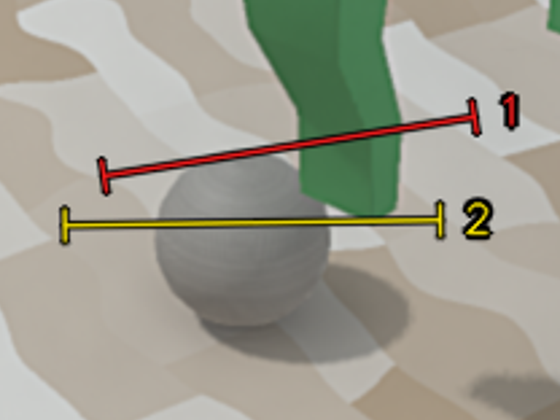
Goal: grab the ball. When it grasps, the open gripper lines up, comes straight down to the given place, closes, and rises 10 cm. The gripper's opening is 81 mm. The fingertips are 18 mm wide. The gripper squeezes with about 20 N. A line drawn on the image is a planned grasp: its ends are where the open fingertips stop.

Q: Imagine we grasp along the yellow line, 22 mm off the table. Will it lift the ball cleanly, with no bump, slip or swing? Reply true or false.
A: true
